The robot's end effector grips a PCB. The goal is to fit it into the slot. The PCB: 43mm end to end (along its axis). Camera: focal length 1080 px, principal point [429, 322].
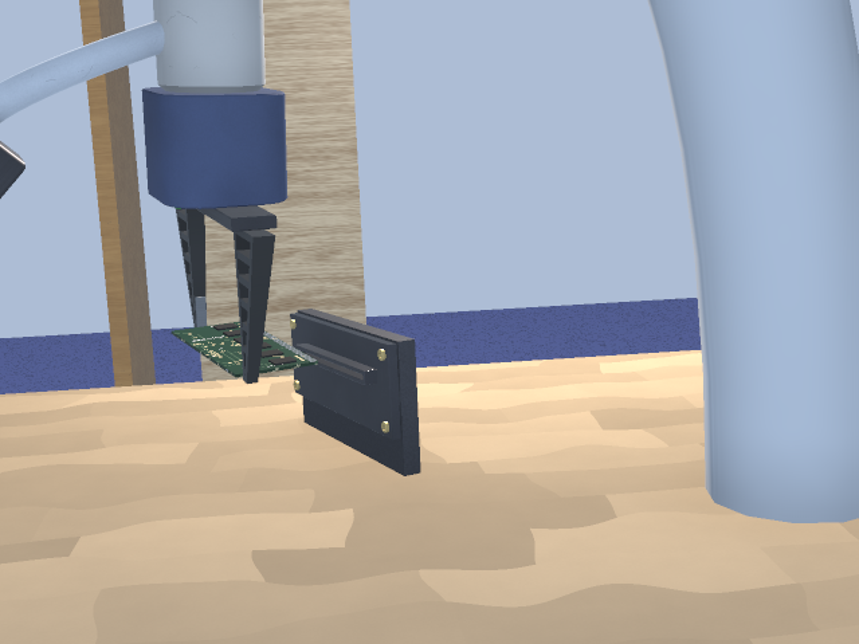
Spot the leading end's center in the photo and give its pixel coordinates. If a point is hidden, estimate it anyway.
[280, 340]
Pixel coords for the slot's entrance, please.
[327, 363]
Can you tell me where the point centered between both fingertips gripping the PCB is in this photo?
[223, 354]
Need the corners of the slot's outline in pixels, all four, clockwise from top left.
[296, 349], [361, 374], [361, 380], [297, 354]
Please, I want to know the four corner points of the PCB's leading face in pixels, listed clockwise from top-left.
[248, 321], [316, 359], [316, 363], [248, 324]
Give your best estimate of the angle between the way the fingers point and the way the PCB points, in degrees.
89°
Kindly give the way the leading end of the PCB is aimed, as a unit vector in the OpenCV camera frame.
[0.84, -0.13, 0.53]
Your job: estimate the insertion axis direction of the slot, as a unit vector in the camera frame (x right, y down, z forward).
[0.87, -0.12, 0.47]
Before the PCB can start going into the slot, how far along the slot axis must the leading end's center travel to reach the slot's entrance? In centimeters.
2.55 cm
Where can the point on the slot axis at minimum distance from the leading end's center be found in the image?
[282, 370]
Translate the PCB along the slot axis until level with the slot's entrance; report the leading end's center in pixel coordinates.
[326, 334]
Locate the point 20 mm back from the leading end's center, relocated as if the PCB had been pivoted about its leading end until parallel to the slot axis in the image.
[243, 345]
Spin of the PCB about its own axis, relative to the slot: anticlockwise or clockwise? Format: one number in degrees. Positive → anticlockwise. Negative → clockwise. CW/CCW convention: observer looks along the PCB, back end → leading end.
-7
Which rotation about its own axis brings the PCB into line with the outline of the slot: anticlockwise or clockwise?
anticlockwise
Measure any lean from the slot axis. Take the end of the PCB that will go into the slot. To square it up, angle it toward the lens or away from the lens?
Toward the lens
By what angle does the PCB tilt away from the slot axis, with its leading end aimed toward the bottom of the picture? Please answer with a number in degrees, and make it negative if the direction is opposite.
-1
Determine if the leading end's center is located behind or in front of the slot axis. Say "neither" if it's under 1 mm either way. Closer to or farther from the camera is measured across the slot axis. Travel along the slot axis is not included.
in front
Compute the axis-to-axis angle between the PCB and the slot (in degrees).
4°
